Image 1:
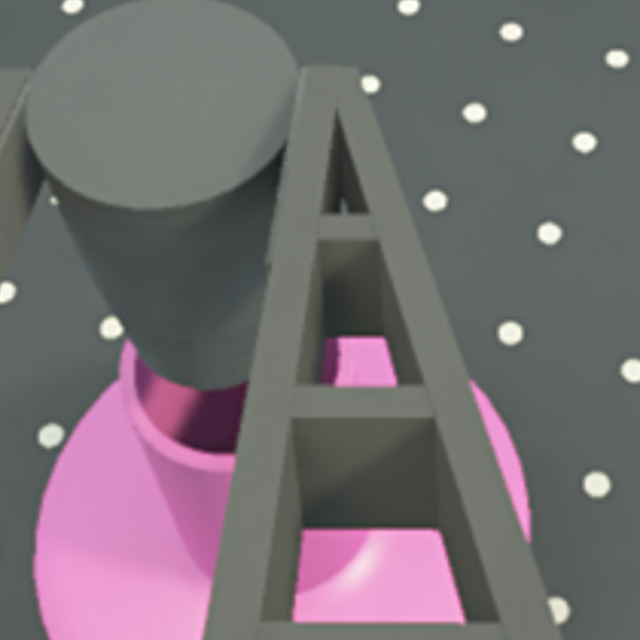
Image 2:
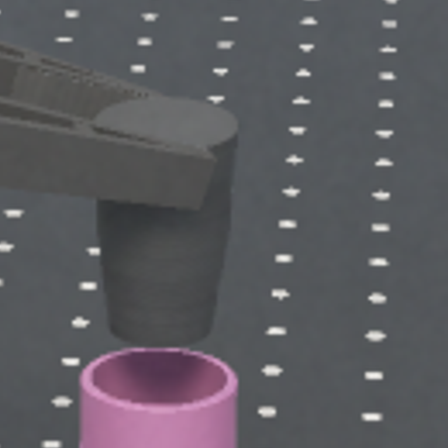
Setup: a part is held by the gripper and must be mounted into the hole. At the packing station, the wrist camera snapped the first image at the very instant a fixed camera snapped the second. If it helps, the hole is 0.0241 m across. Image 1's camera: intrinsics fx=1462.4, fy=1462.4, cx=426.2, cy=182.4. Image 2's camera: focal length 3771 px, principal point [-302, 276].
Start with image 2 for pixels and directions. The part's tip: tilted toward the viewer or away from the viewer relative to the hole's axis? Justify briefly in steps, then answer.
If it were straight, the part would be seen about 67° from end-on
It's seen about 65° from end-on
Its upper end leans 67 - 65 = 2° toward the viewer, so its tip points away from the viewer
Final answer: Away

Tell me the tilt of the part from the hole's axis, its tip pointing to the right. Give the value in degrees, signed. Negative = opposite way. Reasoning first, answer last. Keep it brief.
Tip at [160, 326]
30 mm back along its center line: [164, 169]
If it were straight, that would be at [163, 166]
The difference has a component of 1.8 px to the right
At about 5.82 px/mm, that's 1.8 / 5.82 = 0.3 mm
Its upper end leans asin(0.3 / 30) = 1° that way, so its tip points to the left
Final answer: -1

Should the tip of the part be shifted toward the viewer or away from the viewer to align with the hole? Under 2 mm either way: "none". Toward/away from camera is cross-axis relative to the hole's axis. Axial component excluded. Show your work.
Image 2: tip at [160, 326], hole at [158, 377]
Image 1: tip at [213, 316], hole at [237, 360]
Let g be the gap along the axis, d the offset away from image 2's camera, and s the offset to the right in image 2
s ≈ 0.0 mm
In image 2 it looks 9.1 mm out along the axis: 0.91 g + 0.4 d = 9.1
In image 1 it looks -1.2 mm across the axis (right is positive): -0.82 d + 0.57 s = -1.2
Solving: g = 9.4 mm, d = 1.5 mm
Final answer: none
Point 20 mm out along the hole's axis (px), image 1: [210, 267]
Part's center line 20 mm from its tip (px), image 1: [190, 213]
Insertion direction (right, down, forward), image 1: [0.03, 0.59, 0.81]
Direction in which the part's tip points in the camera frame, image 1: [0.00, 0.59, 0.81]
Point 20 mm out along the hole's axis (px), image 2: [160, 272]
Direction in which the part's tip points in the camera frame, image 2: [0.02, 0.91, 0.41]
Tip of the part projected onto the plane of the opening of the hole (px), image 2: [159, 373]
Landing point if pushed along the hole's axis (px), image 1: [225, 357]

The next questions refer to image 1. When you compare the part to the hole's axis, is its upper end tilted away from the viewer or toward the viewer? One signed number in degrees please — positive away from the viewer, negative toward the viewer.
-1
